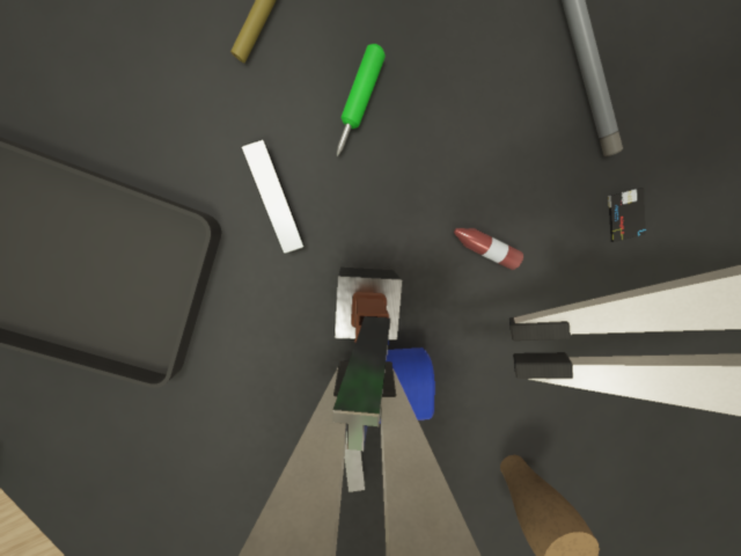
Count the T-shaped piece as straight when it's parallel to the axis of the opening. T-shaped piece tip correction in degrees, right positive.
-11
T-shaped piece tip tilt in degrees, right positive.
11
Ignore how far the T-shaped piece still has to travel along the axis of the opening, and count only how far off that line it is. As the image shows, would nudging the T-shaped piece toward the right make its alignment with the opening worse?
Yes
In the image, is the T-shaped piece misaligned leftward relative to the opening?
No
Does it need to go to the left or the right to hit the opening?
left
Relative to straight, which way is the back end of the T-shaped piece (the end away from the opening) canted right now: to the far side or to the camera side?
Far side
